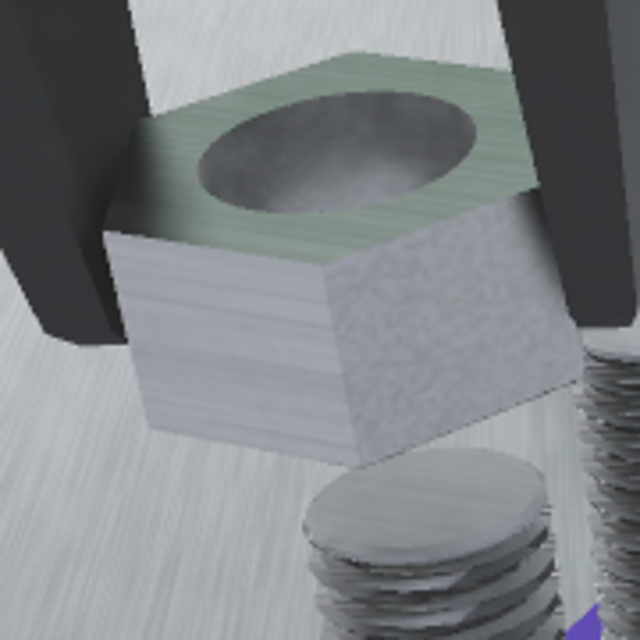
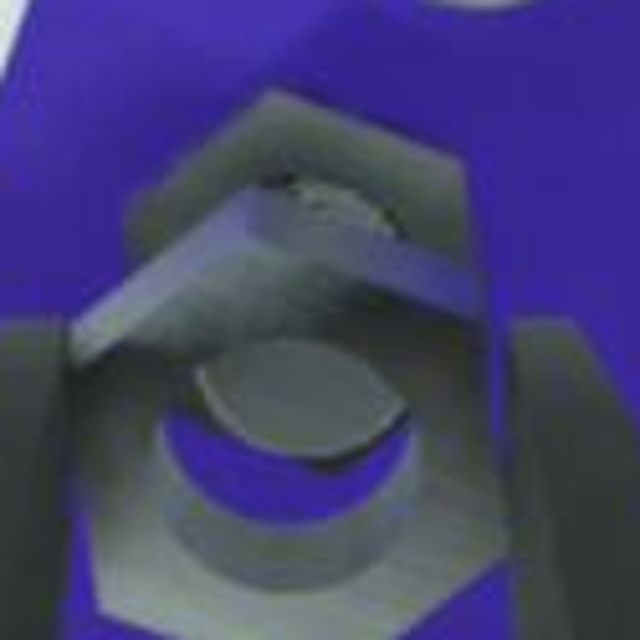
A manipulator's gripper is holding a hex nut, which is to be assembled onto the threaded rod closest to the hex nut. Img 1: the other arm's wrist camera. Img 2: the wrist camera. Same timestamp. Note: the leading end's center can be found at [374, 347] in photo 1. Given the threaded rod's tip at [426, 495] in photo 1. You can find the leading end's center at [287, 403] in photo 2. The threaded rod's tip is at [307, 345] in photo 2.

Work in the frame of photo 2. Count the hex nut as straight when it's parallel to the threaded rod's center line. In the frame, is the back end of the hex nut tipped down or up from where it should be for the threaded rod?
down
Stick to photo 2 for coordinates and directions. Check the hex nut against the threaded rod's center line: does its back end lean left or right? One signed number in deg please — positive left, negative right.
0
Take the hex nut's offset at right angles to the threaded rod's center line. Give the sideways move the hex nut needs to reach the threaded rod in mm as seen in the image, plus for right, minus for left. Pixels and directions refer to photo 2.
+1.0 mm
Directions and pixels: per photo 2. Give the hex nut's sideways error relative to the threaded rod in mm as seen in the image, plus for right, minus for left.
-1.0 mm
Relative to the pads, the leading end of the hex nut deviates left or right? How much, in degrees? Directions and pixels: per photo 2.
0°
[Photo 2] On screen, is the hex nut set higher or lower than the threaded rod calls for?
lower
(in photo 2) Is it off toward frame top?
No
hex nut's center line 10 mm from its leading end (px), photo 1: [338, 154]
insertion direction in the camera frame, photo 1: [0.05, 0.93, 0.37]
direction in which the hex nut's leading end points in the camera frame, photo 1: [0.06, 0.87, 0.48]
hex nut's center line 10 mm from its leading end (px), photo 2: [286, 466]
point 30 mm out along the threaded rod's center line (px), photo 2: [310, 456]
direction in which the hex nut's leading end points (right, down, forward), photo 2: [0.00, -0.30, 0.96]
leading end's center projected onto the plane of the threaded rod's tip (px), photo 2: [287, 374]
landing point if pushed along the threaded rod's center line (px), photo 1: [398, 509]
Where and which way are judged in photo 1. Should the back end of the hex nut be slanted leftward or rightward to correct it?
It should be slanted rightward.
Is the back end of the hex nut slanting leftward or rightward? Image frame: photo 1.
It slants leftward.
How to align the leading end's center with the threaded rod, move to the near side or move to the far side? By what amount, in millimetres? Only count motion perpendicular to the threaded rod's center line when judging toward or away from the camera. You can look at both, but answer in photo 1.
far side, 1.1 mm
